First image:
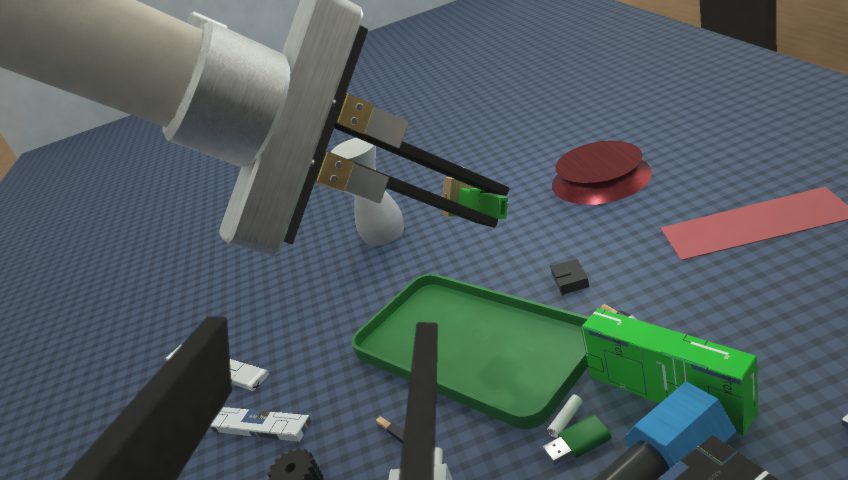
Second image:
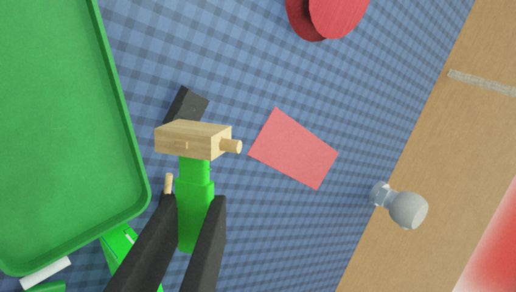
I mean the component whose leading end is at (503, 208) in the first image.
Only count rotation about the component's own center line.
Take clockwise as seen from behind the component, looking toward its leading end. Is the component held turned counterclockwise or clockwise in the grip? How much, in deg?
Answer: clockwise, 18.3°
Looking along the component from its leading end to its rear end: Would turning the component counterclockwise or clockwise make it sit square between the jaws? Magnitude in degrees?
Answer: clockwise, 18.3°
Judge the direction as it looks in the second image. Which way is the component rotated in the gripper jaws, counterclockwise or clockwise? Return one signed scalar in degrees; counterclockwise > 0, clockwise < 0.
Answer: -18.3
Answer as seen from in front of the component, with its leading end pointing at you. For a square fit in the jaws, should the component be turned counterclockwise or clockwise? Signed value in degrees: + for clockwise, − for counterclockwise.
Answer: 18.3
